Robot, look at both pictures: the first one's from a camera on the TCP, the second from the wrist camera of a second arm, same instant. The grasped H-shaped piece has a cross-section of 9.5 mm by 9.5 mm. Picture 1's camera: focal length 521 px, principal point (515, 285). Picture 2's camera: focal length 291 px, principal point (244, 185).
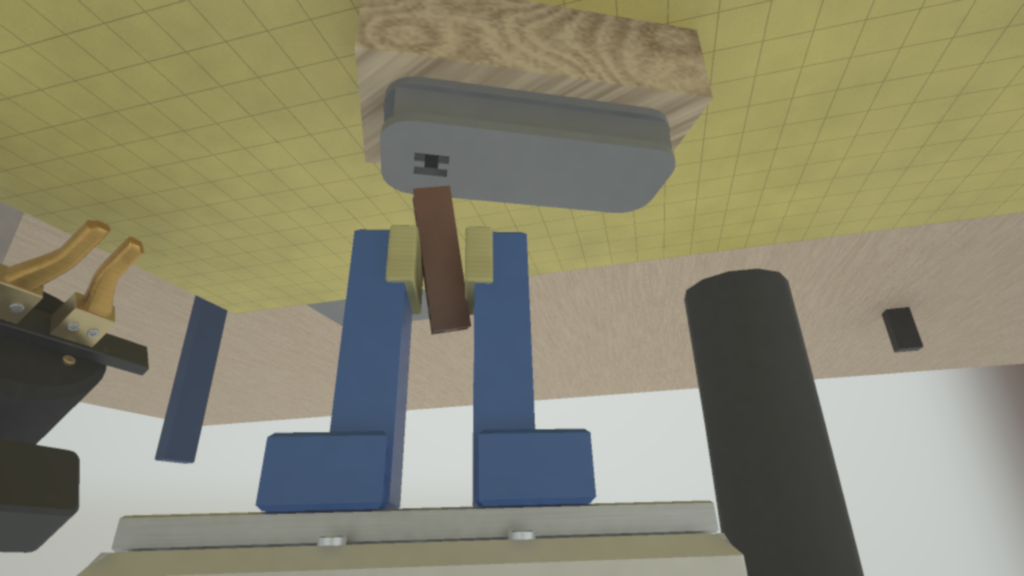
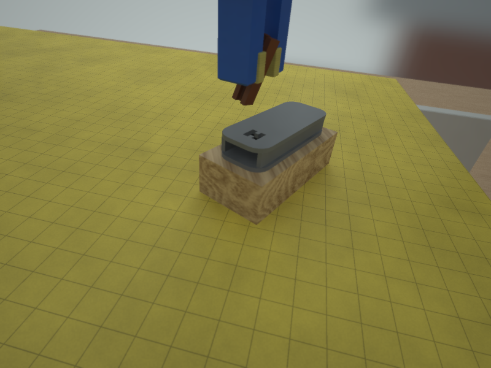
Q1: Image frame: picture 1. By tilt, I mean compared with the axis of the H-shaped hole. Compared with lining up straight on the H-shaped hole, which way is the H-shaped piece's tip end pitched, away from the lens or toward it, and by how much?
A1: Toward the lens, 14°

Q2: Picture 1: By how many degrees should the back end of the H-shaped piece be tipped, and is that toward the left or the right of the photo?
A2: 11°, toward the left.

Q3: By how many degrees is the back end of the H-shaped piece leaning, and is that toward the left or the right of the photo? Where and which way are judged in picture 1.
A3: 11°, toward the right.

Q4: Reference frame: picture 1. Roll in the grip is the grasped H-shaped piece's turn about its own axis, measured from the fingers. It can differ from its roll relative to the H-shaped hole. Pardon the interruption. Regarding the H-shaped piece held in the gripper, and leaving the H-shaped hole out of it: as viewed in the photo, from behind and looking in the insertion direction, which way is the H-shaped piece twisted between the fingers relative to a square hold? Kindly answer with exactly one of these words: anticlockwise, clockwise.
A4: clockwise

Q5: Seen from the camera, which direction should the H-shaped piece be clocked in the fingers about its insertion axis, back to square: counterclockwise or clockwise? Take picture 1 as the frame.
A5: counterclockwise

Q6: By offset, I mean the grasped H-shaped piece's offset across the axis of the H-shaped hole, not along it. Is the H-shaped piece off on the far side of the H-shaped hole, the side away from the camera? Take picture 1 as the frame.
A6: No

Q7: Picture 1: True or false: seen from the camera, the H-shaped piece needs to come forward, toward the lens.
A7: False
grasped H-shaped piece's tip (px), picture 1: (430, 193)
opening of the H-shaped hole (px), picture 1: (431, 165)
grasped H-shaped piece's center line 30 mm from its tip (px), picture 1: (447, 304)
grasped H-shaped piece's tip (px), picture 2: (242, 101)
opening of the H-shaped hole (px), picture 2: (254, 134)
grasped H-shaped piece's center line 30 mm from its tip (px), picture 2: (263, 49)
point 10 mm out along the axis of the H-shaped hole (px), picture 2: (256, 118)
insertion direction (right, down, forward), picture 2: [-0.08, 0.81, 0.58]
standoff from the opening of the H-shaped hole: 17.5 mm
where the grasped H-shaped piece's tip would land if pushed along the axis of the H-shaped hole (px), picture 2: (240, 128)
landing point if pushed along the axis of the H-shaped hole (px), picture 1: (433, 141)
